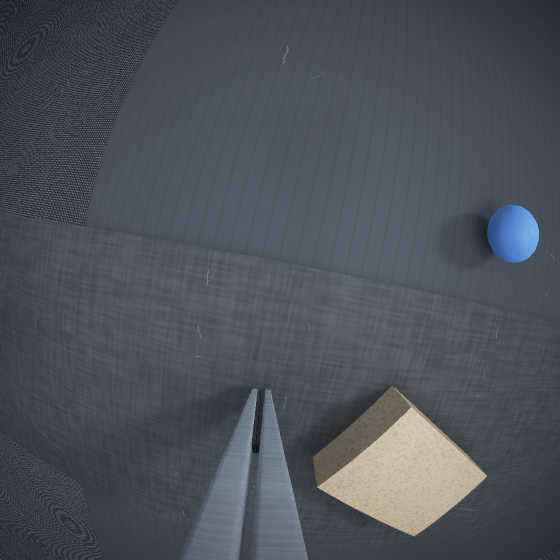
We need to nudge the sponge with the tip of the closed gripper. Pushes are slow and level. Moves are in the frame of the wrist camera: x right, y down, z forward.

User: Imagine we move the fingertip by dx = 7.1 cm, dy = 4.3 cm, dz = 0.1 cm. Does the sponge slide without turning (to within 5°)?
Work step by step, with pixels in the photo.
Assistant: The push goes from [261, 393] to [381, 450].
In the photo, it goes mostly right.
The center of mass is at [407, 472]. Projected to the push's height, it's at [403, 465].
The push's line passes through the center of mass.
Pushing right, through the center of mass, slides it with almost no turn.
Answer: Yes
